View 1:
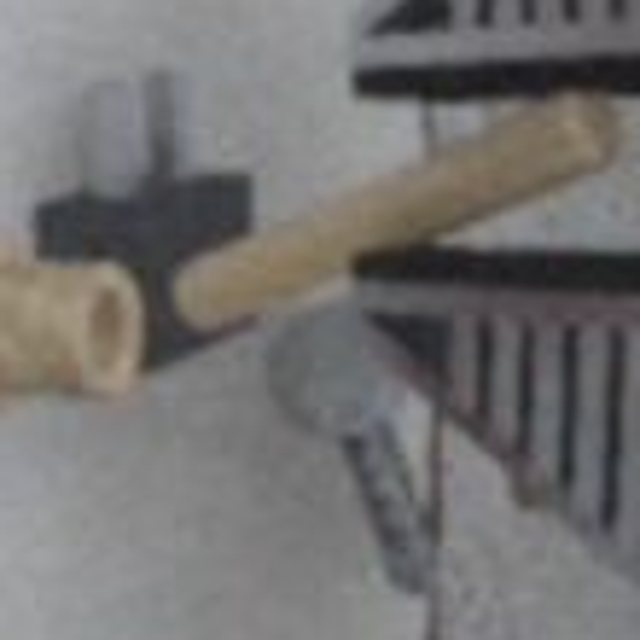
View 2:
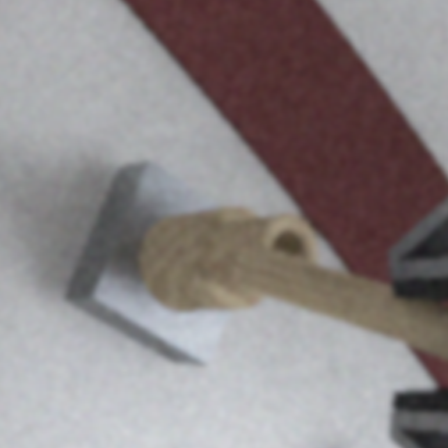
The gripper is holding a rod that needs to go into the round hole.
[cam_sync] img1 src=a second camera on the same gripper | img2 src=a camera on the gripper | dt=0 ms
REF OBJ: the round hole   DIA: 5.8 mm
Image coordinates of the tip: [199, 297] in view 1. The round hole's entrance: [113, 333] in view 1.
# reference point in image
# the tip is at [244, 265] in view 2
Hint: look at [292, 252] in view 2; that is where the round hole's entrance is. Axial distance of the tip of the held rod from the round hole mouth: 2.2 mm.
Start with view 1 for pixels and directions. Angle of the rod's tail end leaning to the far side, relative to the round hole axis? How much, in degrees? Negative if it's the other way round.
-25
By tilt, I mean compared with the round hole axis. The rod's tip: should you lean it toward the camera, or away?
toward
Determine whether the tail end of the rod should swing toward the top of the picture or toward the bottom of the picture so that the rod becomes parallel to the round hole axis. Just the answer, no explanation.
down
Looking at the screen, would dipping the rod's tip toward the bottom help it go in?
No
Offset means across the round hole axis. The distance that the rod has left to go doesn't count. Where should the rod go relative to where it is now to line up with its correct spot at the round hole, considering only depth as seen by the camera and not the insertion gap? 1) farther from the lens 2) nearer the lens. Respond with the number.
2
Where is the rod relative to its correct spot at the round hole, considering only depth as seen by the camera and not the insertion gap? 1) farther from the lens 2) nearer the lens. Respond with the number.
1
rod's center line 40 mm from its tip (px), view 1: [587, 128]
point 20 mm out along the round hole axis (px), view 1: [366, 346]
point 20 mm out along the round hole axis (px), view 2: [408, 240]
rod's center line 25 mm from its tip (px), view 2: [436, 328]
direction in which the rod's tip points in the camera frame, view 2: [-0.73, -0.31, 0.61]
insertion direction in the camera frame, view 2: [-0.45, 0.00, 0.89]
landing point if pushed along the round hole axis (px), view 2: [233, 266]
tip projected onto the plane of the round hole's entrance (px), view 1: [173, 296]
